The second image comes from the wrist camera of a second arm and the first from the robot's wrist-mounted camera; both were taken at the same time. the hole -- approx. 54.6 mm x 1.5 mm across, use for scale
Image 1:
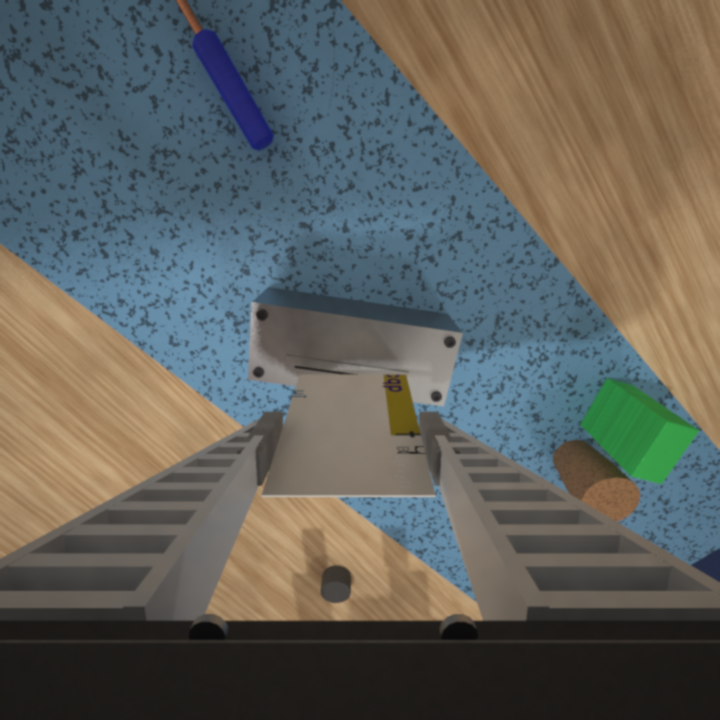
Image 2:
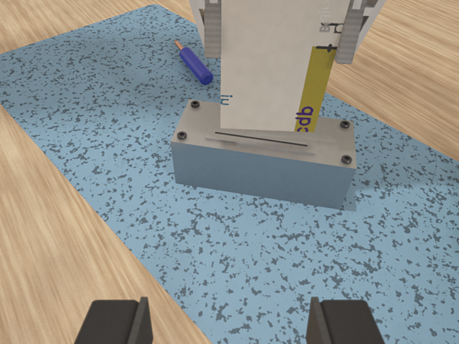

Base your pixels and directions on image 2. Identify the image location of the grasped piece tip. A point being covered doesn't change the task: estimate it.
[267, 129]
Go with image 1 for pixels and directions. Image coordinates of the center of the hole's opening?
[346, 374]
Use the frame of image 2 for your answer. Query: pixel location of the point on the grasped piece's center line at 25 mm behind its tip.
[272, 94]
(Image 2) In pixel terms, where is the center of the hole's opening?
[260, 139]
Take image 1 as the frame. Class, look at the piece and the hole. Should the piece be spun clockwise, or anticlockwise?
clockwise
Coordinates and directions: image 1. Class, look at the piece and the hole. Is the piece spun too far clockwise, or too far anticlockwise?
anticlockwise
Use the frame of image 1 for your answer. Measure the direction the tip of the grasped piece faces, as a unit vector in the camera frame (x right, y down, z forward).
[0.00, -0.40, 0.92]
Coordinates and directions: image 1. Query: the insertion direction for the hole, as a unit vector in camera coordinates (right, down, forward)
[0.00, -0.37, 0.93]
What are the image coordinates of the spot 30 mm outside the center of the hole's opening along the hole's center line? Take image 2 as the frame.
[265, 96]
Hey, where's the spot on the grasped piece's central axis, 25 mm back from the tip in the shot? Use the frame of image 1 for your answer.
[352, 399]
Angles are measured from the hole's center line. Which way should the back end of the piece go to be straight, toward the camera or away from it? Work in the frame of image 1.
Toward the camera, by 2°.
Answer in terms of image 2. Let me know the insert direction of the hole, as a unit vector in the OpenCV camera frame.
[-0.02, 0.68, 0.73]
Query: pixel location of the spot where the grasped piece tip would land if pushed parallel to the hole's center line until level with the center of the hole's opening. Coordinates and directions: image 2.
[266, 137]
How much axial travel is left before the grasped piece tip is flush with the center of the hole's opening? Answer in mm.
6 mm
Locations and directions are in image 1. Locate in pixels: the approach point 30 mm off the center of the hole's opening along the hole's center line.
[344, 400]
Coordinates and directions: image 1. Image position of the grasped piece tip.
[352, 375]
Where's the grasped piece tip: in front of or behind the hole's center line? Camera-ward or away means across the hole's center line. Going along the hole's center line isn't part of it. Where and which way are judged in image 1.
In front
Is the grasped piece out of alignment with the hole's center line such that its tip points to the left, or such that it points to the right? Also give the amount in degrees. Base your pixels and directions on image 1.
0°
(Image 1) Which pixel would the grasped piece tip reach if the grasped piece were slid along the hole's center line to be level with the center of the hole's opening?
[353, 370]
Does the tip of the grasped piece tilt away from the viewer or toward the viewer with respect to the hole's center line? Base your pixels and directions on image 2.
Away
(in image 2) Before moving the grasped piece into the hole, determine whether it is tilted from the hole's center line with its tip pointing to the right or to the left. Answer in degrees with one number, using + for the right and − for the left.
0
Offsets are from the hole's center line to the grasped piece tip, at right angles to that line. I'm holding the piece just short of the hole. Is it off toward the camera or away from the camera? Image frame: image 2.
It's off away from the camera.
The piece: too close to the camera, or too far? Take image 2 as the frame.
Too far
